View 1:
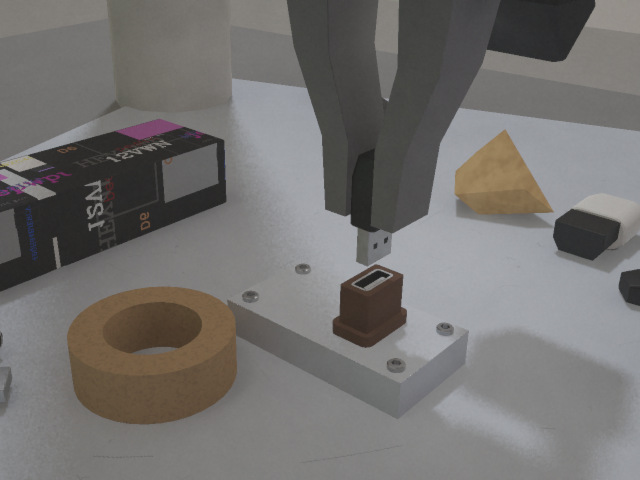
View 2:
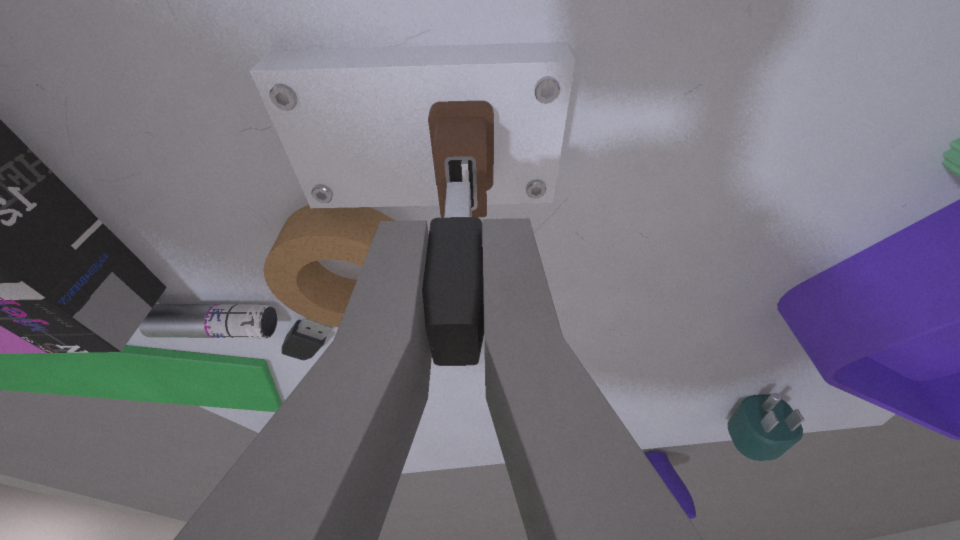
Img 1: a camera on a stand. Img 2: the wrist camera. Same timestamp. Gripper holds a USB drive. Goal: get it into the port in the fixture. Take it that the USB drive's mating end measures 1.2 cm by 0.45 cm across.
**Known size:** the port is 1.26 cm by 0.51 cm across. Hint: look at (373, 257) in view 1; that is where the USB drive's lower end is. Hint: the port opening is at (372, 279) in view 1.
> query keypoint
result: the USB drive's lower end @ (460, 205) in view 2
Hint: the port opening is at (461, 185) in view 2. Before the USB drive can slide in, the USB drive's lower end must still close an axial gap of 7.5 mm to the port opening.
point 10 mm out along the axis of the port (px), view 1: (374, 250)
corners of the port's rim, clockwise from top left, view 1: (353, 284), (377, 269), (391, 275), (366, 290)
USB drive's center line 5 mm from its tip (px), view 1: (374, 243)
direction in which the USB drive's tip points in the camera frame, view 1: [-0.02, 0.90, 0.44]
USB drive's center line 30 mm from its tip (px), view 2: (454, 327)
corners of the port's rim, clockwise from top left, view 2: (447, 160), (472, 159), (474, 207), (452, 208)
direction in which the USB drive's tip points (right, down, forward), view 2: [0.00, -0.74, 0.67]
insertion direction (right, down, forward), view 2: [0.00, -0.74, 0.67]
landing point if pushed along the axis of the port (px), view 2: (461, 184)
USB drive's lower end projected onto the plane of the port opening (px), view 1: (372, 279)
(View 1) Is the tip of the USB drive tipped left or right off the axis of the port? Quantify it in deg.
0°
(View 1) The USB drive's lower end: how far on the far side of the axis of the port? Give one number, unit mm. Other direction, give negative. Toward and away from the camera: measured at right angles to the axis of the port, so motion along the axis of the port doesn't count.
+0.2
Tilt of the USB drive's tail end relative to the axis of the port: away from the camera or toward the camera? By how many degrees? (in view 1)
0°
